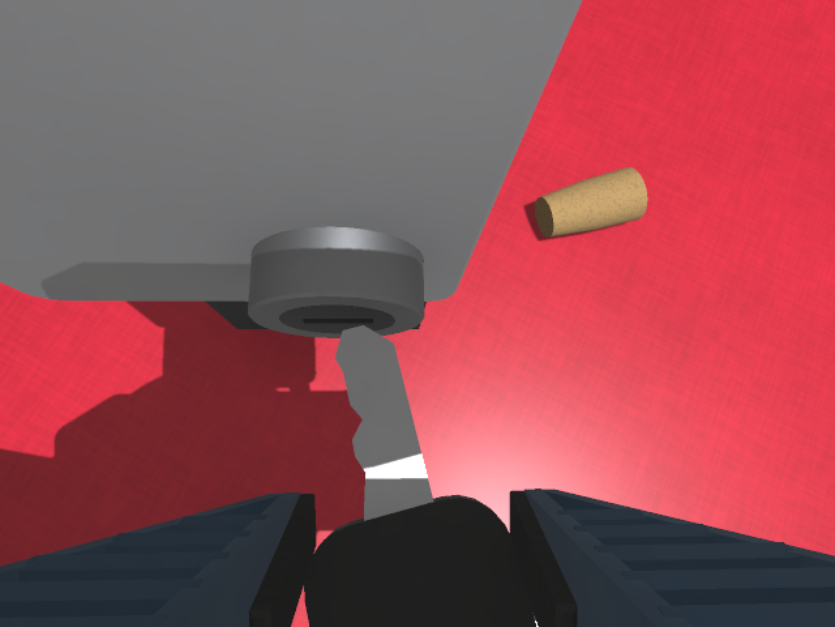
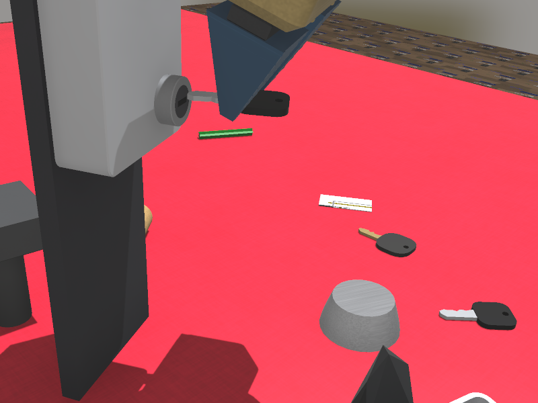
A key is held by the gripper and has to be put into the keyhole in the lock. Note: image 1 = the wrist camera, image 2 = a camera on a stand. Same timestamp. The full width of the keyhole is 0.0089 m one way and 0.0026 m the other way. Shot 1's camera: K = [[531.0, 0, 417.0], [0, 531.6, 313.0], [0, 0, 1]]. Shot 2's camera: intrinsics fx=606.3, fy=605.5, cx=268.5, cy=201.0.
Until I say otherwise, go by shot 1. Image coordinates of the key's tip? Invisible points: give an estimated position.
(354, 329)
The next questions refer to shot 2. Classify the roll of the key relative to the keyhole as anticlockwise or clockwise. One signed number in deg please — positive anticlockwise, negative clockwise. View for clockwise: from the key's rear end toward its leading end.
3
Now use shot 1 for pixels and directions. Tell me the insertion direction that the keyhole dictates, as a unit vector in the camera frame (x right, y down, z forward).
[-0.01, -0.97, 0.26]
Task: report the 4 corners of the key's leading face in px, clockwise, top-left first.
(342, 330), (363, 325), (365, 328), (344, 333)
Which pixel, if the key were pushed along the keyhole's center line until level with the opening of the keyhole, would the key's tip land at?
(354, 315)
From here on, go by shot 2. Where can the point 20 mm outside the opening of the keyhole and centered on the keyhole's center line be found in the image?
(224, 108)
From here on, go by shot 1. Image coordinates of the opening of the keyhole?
(338, 320)
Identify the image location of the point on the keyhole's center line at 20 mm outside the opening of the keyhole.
(333, 486)
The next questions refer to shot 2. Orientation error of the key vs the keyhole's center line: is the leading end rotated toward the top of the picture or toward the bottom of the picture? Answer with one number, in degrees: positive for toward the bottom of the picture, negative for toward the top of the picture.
3
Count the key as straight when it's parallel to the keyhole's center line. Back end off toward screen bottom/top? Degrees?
Toward screen top, 3°
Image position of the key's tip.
(187, 95)
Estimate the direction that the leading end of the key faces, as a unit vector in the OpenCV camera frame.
[-1.00, -0.10, 0.03]
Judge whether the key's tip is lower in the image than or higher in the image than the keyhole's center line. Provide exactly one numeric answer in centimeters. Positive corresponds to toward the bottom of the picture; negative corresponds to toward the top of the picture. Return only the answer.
-0.30
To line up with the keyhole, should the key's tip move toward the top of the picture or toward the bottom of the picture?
down
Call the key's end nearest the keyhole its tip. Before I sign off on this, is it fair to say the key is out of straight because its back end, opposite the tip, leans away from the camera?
Yes
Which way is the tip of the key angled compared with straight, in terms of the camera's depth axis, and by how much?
Toward the camera, 13°
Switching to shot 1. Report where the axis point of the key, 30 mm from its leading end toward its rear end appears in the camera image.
(415, 588)
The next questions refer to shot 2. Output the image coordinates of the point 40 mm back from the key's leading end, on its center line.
(278, 103)
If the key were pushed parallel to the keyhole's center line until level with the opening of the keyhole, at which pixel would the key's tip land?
(184, 95)
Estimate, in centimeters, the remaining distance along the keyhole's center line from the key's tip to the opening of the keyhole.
0.17 cm
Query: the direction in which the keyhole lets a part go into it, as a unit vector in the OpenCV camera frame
[-0.95, -0.18, 0.25]
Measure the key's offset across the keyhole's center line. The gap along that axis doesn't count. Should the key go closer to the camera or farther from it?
Closer
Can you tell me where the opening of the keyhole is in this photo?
(182, 101)
